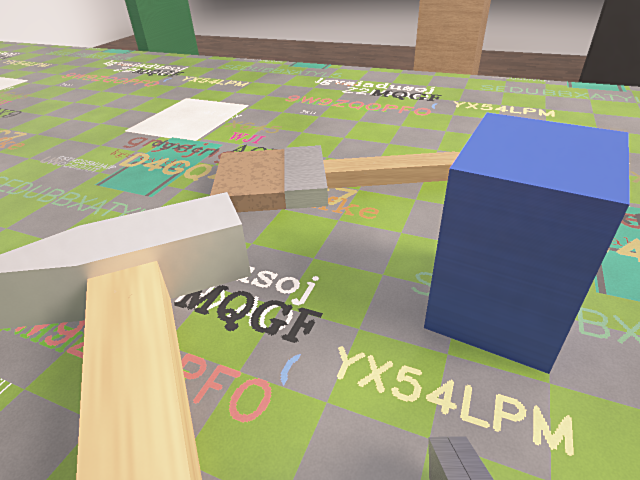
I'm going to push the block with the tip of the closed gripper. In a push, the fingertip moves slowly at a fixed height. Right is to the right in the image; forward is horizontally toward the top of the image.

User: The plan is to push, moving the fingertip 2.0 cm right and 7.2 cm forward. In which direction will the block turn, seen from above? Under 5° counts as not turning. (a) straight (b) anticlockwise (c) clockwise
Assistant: c
